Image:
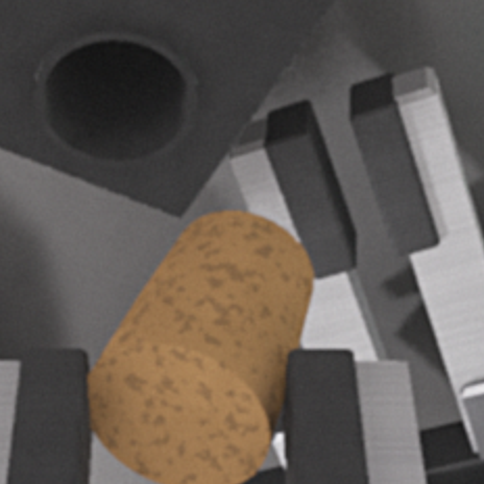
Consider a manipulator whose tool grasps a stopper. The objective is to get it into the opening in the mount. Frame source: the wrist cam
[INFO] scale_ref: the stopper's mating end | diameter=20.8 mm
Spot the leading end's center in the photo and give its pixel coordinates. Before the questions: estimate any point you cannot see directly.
[243, 272]

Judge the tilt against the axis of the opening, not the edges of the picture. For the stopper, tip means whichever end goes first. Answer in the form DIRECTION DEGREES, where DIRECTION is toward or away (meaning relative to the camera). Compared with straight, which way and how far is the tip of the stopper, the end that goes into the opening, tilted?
away 8

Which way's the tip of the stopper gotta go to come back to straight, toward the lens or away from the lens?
Toward

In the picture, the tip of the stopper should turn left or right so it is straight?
left

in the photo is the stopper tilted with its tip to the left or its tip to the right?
right

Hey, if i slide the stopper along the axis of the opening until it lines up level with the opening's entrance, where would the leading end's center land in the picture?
[233, 116]

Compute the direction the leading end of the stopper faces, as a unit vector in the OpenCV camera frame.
[0.29, -0.64, 0.71]

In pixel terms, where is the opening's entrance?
[116, 102]

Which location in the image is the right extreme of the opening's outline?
[189, 101]

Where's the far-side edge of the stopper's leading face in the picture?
[239, 328]

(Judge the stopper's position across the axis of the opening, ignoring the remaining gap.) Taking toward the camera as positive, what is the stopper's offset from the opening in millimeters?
-3 mm

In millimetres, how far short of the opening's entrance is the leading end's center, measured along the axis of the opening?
32 mm

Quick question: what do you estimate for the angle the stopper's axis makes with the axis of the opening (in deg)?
20°
